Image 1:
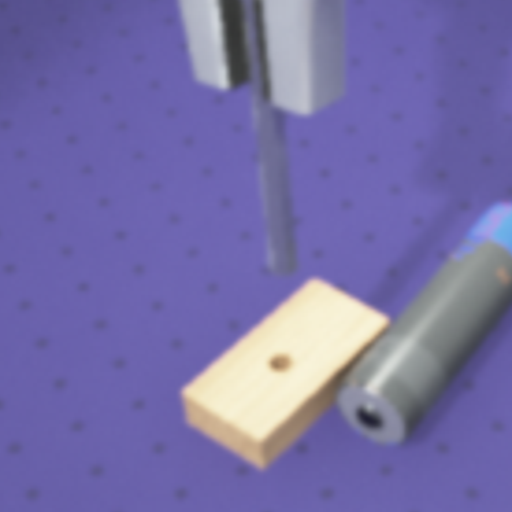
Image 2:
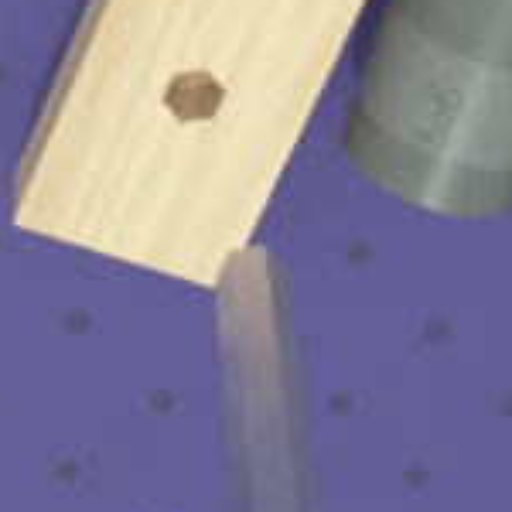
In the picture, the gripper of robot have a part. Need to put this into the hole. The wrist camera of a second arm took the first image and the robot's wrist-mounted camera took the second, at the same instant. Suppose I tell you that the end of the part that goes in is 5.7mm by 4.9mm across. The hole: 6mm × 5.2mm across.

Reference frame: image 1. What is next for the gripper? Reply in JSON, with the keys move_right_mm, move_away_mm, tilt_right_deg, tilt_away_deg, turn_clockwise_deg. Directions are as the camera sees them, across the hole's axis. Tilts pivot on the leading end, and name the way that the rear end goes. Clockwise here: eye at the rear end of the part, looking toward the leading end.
{"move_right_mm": -2.8, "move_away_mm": 1.7, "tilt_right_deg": 0, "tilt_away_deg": -2, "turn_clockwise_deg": 0}
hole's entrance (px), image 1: [280, 362]
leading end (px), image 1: [284, 269]
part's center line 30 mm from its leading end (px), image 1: [272, 148]
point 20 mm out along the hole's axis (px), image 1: [273, 297]
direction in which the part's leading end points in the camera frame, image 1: [-0.05, 0.70, 0.71]
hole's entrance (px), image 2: [193, 96]
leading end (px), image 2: [250, 272]
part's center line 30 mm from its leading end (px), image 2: [275, 500]
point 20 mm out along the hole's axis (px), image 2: [204, 207]
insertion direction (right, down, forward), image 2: [-0.11, -0.44, 0.89]
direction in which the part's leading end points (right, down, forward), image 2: [-0.10, -0.41, 0.91]
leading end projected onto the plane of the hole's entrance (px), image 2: [228, 99]
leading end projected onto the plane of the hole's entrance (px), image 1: [294, 366]
